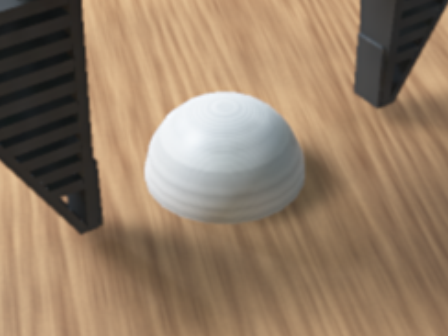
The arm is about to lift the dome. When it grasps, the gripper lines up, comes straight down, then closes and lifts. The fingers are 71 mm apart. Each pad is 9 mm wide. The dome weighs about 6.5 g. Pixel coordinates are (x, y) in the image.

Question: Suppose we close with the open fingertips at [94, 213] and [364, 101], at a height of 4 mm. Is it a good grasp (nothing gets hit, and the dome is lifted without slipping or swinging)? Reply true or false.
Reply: true
